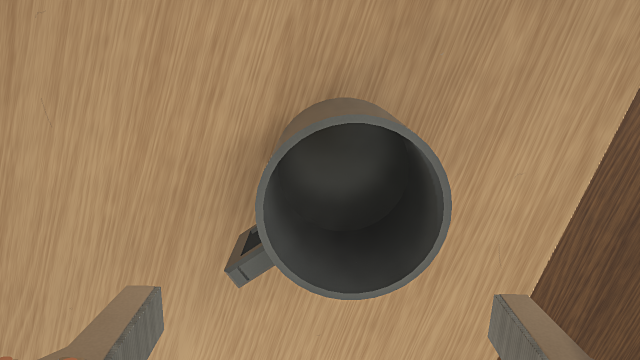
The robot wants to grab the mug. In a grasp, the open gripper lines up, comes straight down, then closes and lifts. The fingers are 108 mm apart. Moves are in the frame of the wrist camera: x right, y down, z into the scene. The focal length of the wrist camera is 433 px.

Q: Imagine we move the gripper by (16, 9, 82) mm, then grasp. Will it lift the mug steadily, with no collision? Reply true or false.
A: false
